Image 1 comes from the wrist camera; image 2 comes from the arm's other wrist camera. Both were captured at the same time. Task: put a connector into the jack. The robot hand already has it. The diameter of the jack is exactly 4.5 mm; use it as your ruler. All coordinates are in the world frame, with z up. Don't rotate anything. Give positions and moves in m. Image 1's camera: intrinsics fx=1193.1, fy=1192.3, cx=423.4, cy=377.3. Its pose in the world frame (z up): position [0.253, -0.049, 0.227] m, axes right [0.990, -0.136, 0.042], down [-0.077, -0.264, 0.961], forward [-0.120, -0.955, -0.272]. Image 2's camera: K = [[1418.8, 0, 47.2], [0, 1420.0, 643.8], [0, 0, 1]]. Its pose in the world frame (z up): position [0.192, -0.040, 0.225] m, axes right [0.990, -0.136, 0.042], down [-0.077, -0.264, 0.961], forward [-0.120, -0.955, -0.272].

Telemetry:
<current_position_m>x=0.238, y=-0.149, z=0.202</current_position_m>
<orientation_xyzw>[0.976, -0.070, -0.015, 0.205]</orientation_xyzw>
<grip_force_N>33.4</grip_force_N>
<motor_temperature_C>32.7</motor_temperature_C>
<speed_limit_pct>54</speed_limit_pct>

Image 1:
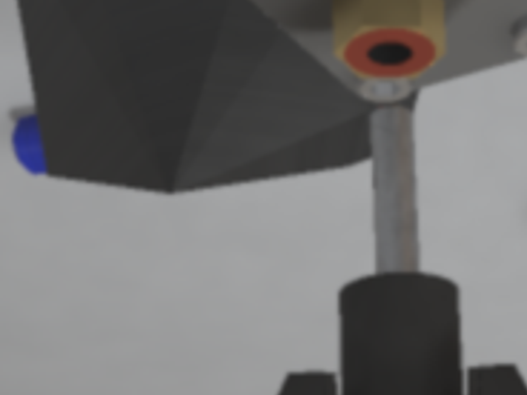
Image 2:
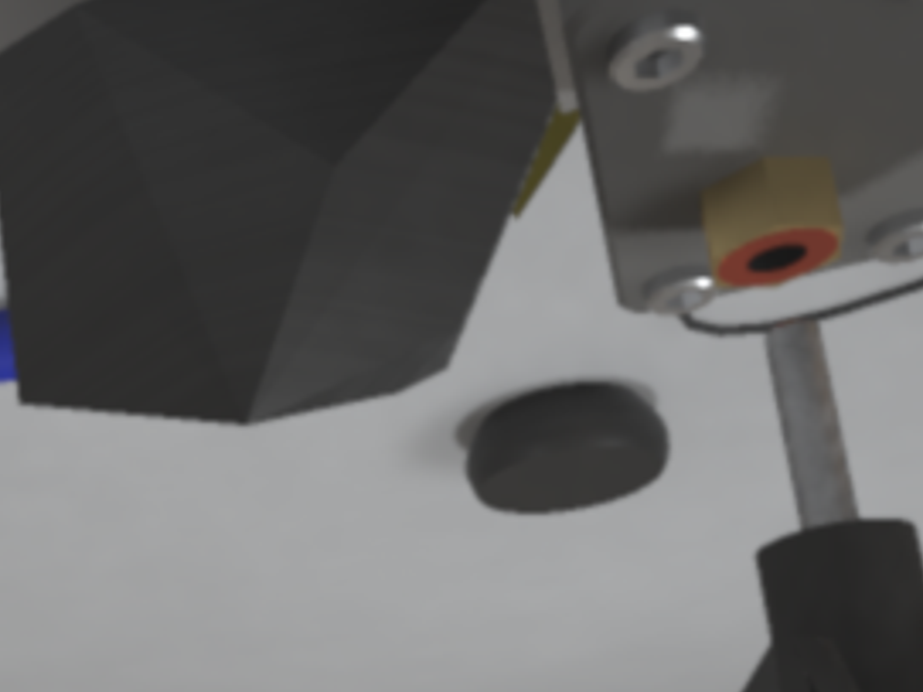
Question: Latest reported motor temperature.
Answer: 32.7 C

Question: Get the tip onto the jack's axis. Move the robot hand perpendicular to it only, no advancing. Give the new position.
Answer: x=0.238, y=-0.149, z=0.202
